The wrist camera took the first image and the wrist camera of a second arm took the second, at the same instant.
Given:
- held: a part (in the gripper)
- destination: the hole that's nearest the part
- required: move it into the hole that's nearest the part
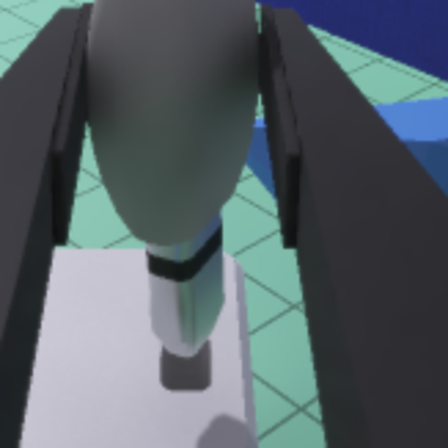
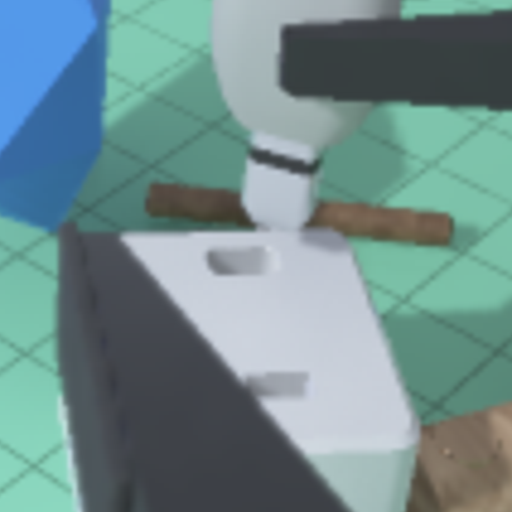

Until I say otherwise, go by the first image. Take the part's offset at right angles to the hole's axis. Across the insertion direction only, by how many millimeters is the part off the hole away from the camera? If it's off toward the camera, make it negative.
-4.3 mm
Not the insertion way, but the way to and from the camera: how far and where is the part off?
4.3 mm too close to the camera
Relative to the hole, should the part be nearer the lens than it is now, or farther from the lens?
Farther
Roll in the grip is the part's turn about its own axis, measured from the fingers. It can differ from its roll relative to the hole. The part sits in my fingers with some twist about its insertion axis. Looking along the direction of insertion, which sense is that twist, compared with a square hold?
Clockwise
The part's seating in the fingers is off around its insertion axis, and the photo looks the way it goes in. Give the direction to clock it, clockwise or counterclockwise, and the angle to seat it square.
counterclockwise, 29°
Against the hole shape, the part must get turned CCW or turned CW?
CCW
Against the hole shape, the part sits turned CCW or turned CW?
CW
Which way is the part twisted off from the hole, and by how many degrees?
Clockwise, 29°
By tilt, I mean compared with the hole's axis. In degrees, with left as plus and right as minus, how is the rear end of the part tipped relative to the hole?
+3°
